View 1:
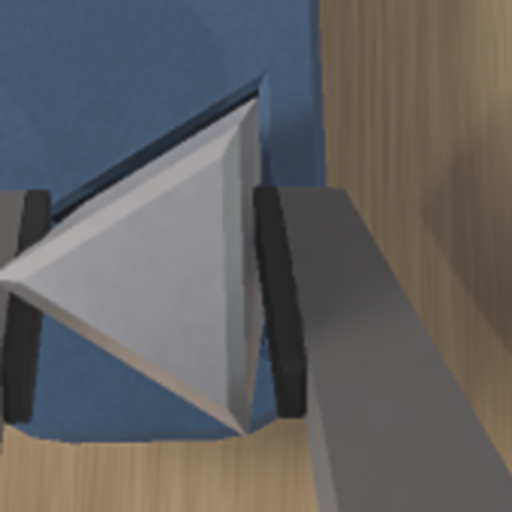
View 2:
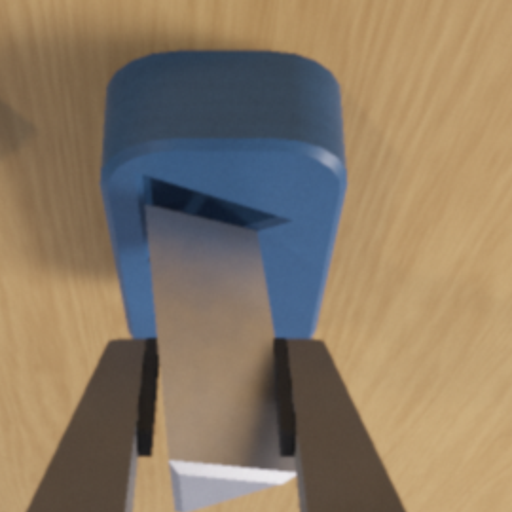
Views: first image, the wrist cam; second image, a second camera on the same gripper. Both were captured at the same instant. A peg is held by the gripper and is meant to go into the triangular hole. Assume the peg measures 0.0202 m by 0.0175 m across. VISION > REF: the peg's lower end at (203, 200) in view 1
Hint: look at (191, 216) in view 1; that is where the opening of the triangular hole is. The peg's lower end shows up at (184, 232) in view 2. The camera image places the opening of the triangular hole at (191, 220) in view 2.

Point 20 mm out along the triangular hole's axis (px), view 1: (198, 229)
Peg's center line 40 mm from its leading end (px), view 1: (161, 272)
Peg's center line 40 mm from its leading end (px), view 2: (212, 466)
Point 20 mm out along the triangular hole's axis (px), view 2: (190, 334)
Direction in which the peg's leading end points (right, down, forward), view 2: [-0.11, -0.84, 0.53]
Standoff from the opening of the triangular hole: 1 mm
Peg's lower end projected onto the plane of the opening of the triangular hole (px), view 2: (184, 225)
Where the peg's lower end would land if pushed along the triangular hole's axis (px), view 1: (202, 200)
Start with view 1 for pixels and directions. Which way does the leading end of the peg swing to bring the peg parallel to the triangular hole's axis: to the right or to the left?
Left
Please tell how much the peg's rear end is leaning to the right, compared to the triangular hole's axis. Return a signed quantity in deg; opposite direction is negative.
-6.4
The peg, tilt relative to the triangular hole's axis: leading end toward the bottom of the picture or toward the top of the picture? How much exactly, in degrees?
Up, 4.4 degrees
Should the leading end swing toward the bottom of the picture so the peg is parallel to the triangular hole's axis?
Yes
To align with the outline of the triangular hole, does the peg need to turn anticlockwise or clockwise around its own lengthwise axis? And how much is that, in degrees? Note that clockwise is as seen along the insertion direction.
0.0 degrees
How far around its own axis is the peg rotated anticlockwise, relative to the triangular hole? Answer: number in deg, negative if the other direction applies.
0.0
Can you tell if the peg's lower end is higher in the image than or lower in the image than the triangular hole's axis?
Higher
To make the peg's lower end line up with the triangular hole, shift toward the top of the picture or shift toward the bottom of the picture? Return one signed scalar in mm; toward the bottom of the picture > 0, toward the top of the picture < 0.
2
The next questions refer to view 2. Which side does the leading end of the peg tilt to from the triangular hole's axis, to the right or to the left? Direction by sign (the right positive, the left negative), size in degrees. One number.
-6.4
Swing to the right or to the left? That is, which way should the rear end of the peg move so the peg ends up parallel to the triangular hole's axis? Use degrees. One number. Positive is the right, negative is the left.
-6.4
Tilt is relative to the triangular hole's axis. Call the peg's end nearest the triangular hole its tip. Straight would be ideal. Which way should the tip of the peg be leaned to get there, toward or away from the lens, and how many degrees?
Toward the lens, 4.5°
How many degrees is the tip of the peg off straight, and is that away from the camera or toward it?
4.5°, away from the camera
